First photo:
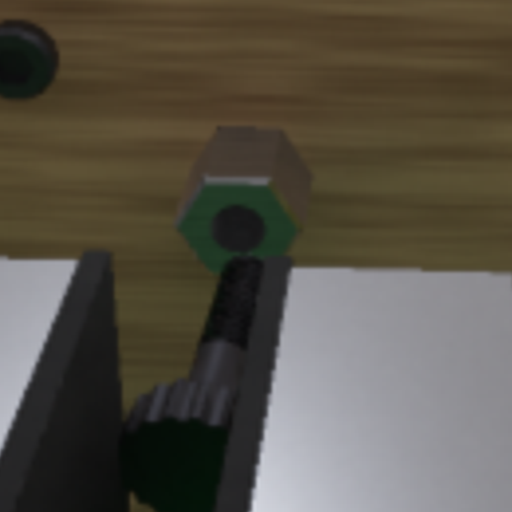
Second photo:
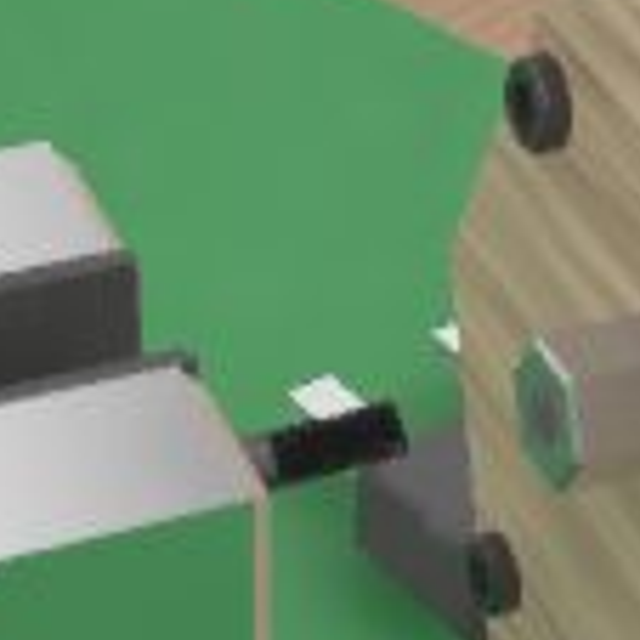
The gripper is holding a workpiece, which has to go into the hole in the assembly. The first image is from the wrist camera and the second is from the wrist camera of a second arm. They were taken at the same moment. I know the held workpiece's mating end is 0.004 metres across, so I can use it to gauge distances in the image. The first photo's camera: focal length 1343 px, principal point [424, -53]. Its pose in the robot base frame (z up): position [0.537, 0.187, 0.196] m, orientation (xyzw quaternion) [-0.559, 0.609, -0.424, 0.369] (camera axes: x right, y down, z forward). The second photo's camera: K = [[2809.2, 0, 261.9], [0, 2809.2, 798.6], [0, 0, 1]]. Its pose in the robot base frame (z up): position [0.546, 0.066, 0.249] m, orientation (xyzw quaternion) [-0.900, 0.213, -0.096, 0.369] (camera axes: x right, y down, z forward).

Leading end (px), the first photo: [249, 273]
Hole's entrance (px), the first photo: [238, 229]
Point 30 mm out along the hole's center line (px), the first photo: [172, 503]
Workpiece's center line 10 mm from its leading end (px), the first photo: [218, 376]
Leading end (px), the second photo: [399, 426]
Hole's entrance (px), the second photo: [543, 416]
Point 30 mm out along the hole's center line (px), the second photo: [118, 514]
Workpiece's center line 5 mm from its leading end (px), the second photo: [324, 446]
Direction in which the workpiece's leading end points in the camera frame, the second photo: [0.96, -0.27, 0.12]
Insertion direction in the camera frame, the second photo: [0.93, -0.24, 0.26]
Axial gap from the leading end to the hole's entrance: 1.17 cm
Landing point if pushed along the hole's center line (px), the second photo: [564, 389]
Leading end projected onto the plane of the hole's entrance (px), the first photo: [267, 187]
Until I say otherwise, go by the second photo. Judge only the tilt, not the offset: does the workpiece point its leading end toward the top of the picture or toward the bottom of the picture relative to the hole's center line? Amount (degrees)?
2° up
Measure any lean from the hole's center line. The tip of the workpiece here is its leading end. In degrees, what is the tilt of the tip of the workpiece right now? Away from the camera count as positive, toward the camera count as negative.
-8°
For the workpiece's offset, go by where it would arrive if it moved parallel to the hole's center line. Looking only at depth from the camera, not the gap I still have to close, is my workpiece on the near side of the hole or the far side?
It's on the near side.
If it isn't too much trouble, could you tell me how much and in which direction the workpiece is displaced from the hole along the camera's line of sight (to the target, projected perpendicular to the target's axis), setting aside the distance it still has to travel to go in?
4.5 mm toward the camera
